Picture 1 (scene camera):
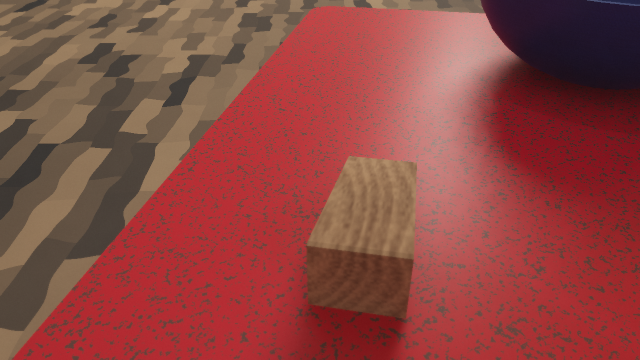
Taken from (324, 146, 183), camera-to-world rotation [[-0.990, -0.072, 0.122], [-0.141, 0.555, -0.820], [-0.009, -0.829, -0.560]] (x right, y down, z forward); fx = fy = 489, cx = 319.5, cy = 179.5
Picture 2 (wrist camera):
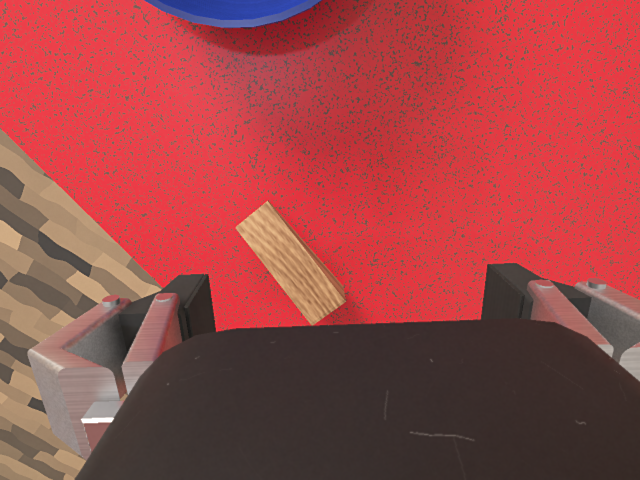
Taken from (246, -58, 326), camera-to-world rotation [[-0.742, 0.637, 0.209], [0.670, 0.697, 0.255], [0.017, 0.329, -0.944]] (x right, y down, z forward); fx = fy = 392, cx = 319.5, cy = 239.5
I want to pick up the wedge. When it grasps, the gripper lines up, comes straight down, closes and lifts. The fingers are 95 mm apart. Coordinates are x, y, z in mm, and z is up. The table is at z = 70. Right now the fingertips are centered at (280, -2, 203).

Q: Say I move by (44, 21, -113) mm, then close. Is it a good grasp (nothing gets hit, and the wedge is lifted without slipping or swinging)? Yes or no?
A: No

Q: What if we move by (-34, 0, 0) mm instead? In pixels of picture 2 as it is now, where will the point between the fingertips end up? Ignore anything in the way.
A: (426, 236)

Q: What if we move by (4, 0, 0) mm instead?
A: (340, 304)
